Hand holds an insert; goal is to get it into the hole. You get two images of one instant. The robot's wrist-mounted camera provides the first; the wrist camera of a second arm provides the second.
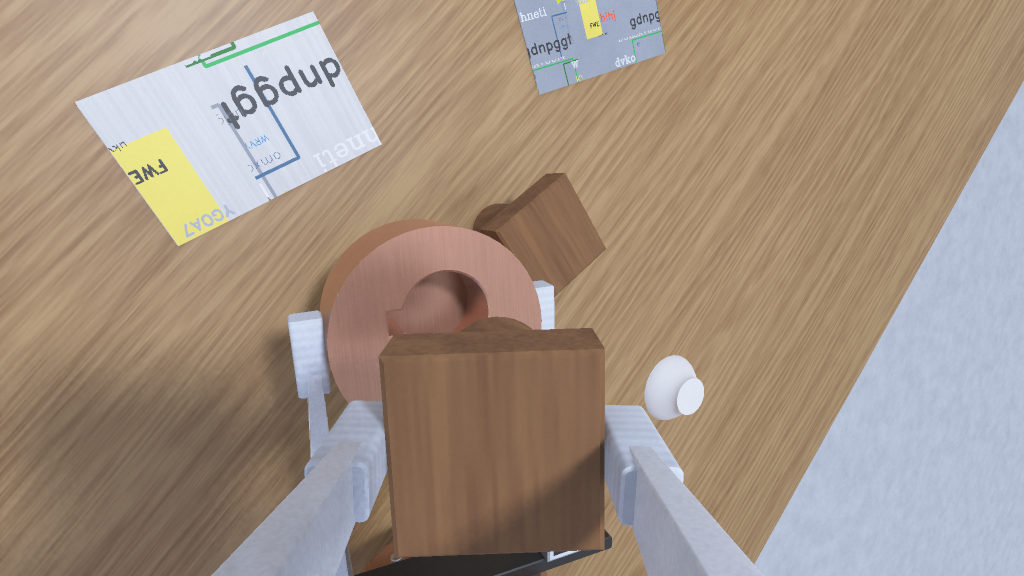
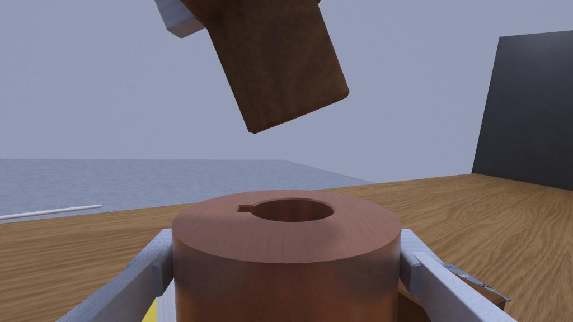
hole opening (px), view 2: [292, 208]
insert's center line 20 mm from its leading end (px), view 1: [497, 394]
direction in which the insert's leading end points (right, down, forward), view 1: [-0.02, -0.19, 0.98]
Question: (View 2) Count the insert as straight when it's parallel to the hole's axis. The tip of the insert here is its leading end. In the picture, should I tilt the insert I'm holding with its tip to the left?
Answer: Yes
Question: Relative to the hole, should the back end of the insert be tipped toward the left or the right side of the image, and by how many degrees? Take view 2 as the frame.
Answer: Toward the right side, 21 degrees
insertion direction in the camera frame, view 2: [0.00, 0.99, 0.13]
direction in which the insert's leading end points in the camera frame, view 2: [0.37, 0.93, 0.10]
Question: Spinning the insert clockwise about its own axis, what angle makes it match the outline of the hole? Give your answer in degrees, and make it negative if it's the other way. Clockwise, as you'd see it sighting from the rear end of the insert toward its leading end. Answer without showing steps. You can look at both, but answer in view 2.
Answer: -1
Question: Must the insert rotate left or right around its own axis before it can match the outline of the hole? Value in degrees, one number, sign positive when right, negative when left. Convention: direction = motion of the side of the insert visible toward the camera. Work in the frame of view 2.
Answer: 1
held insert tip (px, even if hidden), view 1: [498, 366]
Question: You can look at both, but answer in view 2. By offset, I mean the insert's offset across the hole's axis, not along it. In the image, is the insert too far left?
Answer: No
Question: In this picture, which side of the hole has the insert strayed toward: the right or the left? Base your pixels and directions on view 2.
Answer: It has strayed toward the right.
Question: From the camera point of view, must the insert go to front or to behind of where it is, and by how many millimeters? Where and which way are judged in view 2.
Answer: To behind, 7 mm
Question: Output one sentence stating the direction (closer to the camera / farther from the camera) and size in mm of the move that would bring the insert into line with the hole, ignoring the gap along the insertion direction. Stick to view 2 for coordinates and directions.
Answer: Move it 7 mm farther from the camera.
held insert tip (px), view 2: [307, 113]
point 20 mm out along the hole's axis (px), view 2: [292, 149]
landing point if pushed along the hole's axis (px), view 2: [306, 214]
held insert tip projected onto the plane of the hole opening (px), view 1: [462, 335]
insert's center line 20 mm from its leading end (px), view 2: [283, 49]
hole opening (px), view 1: [447, 315]
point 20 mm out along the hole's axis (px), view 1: [466, 331]
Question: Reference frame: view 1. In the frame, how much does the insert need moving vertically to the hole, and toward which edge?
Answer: 7 mm, toward the top edge
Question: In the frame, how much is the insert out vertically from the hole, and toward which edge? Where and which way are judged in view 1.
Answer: 7 mm, toward the bottom edge
